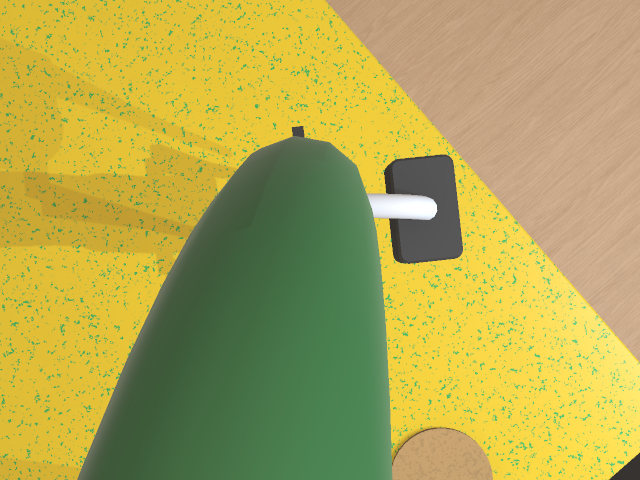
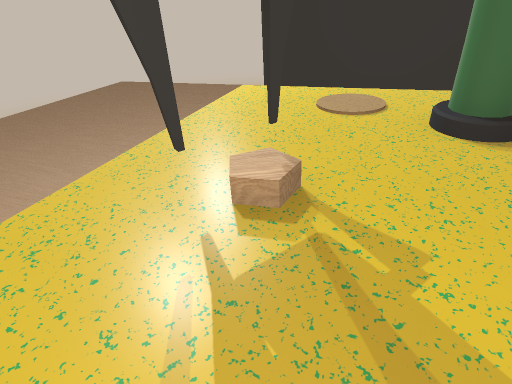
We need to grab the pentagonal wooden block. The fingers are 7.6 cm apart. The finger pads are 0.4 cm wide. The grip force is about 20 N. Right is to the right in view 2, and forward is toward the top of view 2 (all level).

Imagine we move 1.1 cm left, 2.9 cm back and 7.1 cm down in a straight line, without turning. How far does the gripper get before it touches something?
About 2.4 cm
